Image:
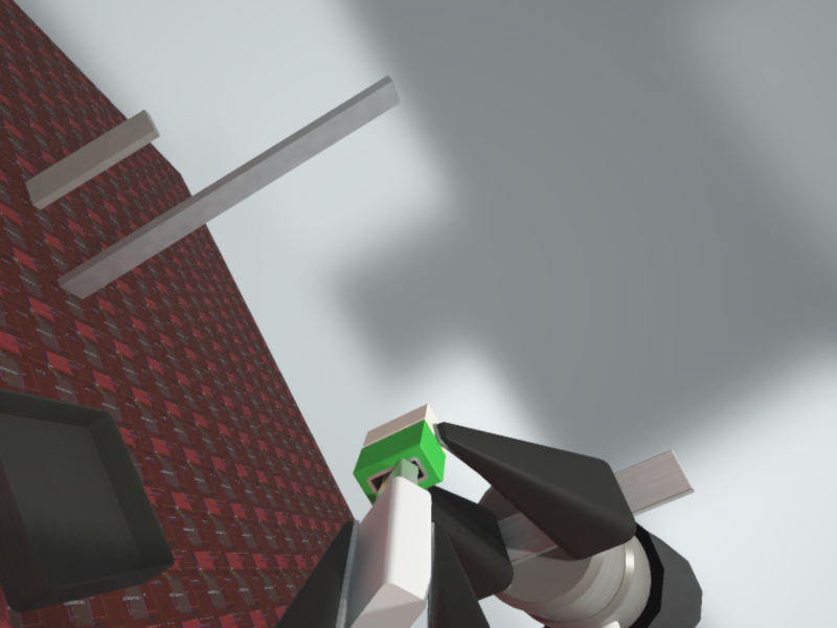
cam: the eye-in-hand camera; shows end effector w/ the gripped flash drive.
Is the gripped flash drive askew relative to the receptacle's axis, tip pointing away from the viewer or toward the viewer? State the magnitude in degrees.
toward, 2°
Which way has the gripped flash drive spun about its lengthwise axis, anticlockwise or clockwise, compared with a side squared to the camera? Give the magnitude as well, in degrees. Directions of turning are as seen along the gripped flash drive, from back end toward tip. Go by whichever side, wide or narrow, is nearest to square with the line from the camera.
clockwise, 28°
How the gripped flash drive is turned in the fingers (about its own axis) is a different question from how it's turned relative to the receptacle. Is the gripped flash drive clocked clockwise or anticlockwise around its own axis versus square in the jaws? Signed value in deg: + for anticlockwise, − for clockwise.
-31
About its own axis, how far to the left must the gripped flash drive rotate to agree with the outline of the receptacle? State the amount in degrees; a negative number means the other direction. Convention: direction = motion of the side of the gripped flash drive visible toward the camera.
-28
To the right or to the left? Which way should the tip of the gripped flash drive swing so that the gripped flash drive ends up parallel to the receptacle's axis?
right
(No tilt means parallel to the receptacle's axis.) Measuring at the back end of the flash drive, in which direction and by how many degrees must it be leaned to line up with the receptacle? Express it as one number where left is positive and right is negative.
+5°
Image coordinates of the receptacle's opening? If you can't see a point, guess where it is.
[397, 478]
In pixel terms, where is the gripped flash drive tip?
[396, 480]
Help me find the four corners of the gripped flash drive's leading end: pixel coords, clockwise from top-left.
[402, 457], [418, 466], [391, 503], [375, 494]
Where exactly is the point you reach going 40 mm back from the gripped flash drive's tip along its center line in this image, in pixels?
[385, 608]
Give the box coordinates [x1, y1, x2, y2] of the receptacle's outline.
[370, 459, 424, 496]
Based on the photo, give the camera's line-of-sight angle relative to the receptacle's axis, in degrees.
31°
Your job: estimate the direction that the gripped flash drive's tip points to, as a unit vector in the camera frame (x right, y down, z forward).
[0.02, -0.31, 0.95]
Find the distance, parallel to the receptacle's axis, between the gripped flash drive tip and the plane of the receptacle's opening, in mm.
1 mm
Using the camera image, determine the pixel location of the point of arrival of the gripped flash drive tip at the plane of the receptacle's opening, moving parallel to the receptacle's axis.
[397, 477]
